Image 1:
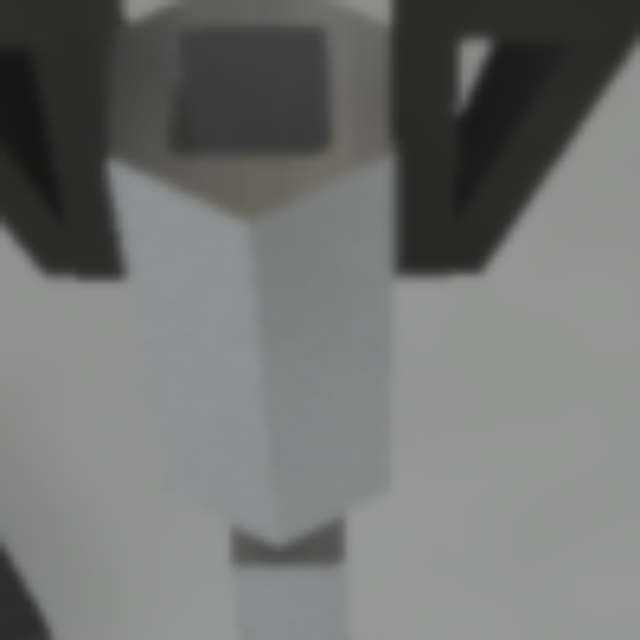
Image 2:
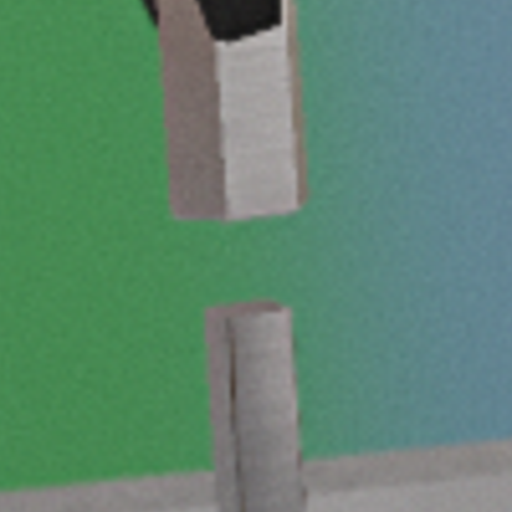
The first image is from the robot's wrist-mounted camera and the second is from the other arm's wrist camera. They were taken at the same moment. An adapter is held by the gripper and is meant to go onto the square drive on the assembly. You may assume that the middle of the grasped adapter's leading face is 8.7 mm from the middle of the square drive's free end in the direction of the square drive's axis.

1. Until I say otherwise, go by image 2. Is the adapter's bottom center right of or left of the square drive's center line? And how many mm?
0.0 mm
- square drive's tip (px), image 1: (287, 514)
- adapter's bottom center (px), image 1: (279, 436)
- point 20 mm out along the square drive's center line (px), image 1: (270, 318)
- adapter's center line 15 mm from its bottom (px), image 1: (266, 274)
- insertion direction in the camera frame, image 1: [0.03, 0.47, 0.88]
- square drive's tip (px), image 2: (247, 308)
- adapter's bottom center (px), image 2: (240, 209)
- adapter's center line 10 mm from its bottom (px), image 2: (233, 97)
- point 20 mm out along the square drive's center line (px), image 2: (232, 81)
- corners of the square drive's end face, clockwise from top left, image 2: (202, 307), (267, 298), (292, 309), (226, 318)
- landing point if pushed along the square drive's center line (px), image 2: (247, 308)
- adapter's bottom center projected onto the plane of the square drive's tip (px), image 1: (286, 514)
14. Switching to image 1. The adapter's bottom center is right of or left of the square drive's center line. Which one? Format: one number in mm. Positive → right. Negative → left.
0.0
